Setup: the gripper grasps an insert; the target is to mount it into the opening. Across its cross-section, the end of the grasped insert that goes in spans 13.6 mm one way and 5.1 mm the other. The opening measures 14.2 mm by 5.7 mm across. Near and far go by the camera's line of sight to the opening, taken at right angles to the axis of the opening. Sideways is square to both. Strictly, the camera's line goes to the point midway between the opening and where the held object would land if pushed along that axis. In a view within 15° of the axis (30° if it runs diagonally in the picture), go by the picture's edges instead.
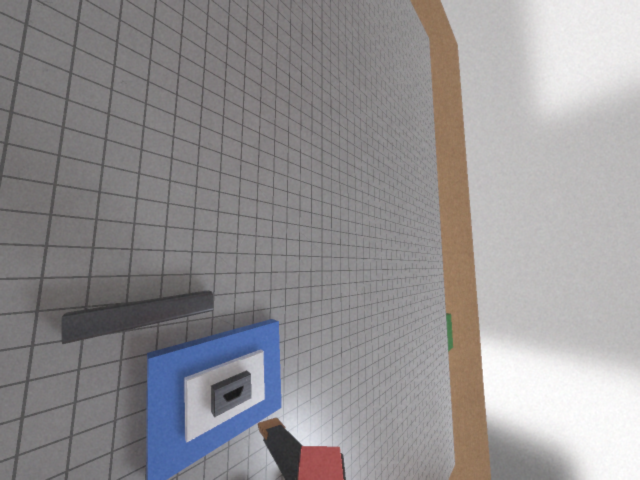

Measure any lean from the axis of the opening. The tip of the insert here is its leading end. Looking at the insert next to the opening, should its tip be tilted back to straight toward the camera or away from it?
Its tip should be tilted back away from the camera.

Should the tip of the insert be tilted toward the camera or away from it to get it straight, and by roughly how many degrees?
Away from the camera, 4°

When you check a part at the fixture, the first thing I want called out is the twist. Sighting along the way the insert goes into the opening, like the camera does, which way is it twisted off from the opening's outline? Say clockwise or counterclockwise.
clockwise

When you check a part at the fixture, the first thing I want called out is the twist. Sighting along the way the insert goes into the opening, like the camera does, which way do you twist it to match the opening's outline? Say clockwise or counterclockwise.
counterclockwise

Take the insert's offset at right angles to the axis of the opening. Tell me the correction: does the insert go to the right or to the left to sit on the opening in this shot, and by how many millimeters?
To the left, 3 millimeters
